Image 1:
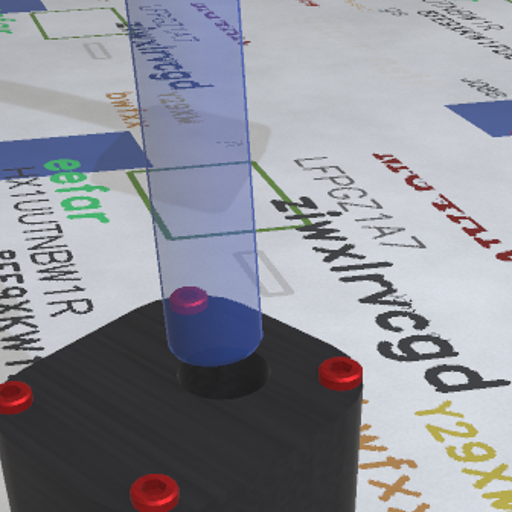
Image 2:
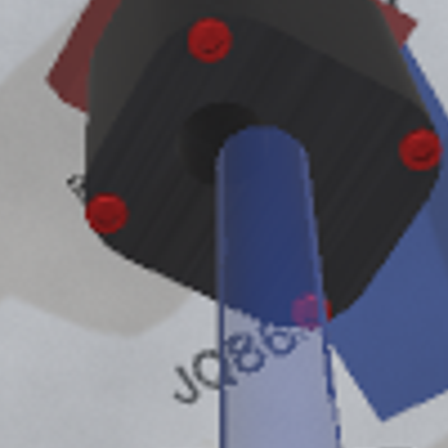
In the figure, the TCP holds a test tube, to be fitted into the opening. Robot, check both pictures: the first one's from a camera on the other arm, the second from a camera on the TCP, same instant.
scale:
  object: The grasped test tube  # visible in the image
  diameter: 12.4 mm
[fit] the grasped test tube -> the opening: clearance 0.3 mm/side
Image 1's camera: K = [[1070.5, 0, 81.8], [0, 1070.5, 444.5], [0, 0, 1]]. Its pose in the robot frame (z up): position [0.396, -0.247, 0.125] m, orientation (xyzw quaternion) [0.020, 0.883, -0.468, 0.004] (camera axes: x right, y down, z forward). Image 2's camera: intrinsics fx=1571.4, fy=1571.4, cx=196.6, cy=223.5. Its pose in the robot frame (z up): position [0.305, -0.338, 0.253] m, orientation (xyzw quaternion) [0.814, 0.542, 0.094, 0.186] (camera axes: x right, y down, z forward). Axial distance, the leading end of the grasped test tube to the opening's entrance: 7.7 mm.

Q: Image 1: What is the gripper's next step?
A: Swing the test tube's tail end 3° right and 4° closer to the camera, pivoting on its tip. Shift the test tube 0.9 mm right and 4.7 mm farther from the camera. Then push it straight in.
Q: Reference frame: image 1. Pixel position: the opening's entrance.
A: (223, 372)
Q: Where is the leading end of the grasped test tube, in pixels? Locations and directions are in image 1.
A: (215, 344)
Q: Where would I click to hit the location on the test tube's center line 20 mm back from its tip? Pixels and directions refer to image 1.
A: (201, 200)
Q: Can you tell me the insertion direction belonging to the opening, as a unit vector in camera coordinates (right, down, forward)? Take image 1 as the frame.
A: [0.11, 0.78, 0.61]
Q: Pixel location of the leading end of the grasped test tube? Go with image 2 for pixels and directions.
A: (262, 164)
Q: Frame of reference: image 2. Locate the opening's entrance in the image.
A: (223, 144)
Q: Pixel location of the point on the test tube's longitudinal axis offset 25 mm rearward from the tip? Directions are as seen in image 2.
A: (268, 263)
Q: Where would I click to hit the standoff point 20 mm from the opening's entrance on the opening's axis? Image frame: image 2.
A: (232, 208)
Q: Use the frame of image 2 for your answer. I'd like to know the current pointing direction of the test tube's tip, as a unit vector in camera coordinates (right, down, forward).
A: [0.00, -0.51, 0.86]
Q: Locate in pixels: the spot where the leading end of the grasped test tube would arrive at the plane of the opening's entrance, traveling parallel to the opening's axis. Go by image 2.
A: (257, 141)
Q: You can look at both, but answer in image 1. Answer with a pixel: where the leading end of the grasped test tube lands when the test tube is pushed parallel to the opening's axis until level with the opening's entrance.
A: (217, 392)
